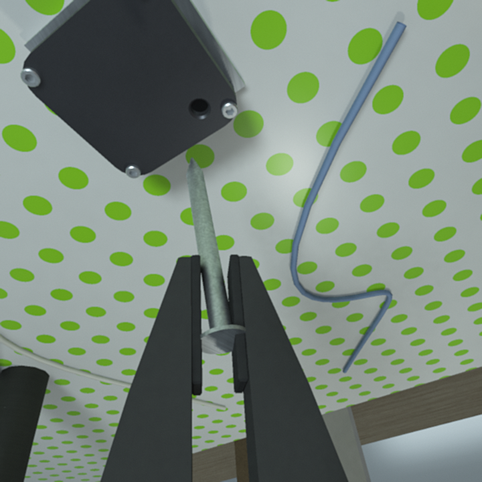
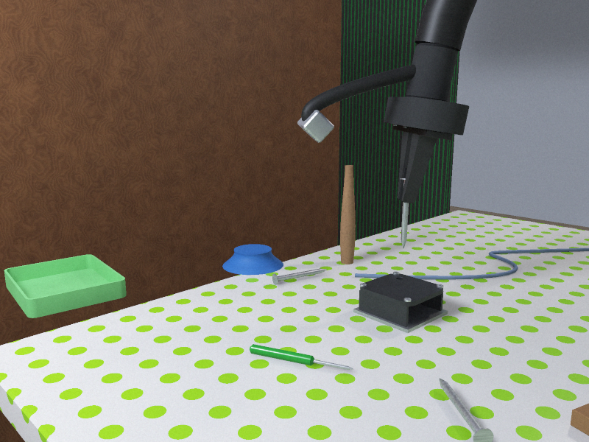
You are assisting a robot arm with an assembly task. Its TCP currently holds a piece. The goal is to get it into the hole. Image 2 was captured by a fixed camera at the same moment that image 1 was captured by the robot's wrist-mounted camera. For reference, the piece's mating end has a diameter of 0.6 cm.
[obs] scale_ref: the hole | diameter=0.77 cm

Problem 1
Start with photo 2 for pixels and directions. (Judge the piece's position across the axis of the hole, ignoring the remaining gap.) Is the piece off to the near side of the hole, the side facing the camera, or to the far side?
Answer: near
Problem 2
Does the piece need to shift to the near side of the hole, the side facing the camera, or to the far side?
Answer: far
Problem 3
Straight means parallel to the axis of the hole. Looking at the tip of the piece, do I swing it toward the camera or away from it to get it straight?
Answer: Away
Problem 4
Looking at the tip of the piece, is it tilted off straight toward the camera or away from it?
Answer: Toward
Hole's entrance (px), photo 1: [199, 108]
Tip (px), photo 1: [192, 158]
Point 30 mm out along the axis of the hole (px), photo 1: [200, 149]
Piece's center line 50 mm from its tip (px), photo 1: [211, 268]
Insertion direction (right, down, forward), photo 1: [-0.09, -0.73, 0.67]
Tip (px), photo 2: [403, 248]
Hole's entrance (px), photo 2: [399, 278]
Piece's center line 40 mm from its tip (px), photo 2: [405, 210]
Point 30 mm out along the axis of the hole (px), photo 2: [400, 250]
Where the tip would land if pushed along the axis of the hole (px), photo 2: [402, 279]
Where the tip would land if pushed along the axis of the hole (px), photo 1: [192, 112]
